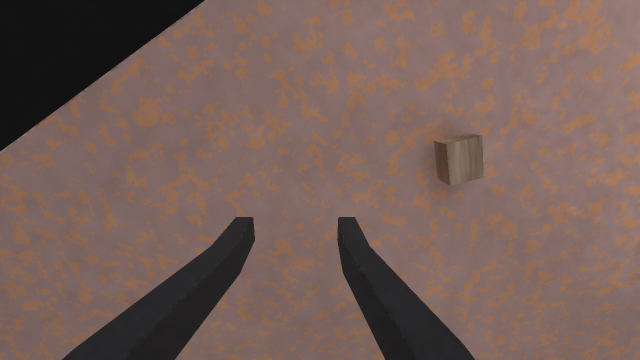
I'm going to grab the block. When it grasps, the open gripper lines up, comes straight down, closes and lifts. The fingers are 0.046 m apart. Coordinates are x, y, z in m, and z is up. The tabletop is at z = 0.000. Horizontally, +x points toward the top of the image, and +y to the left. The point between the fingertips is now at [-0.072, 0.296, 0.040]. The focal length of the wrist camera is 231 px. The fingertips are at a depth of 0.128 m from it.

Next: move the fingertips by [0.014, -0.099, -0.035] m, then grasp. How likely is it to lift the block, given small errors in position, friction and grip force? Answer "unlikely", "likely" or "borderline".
unlikely

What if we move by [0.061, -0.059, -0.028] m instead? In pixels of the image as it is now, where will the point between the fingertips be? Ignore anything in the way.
[395, 112]
